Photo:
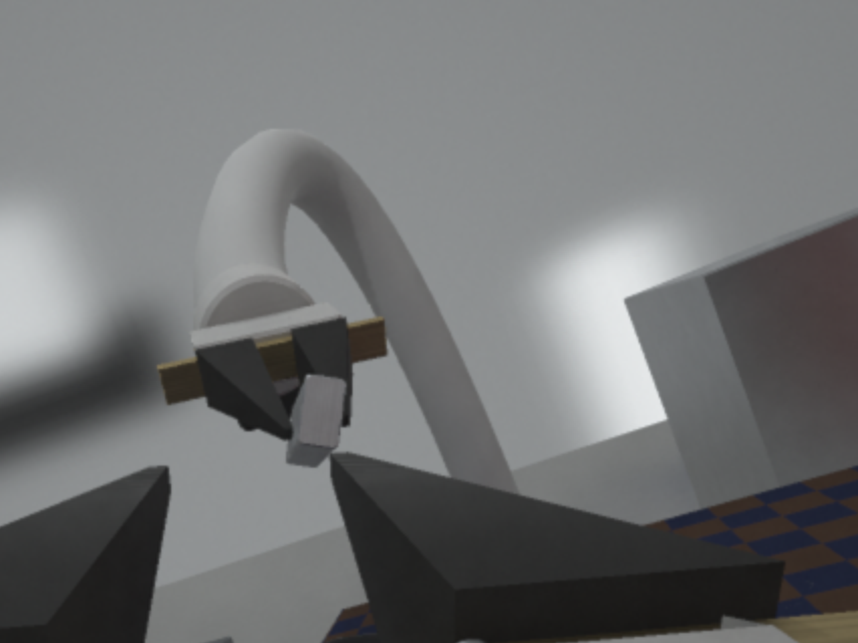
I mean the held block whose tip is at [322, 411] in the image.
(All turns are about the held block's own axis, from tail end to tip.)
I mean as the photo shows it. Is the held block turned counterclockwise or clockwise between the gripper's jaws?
Clockwise
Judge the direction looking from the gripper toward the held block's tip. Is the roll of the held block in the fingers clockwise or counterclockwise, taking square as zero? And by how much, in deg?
21.9° counterclockwise
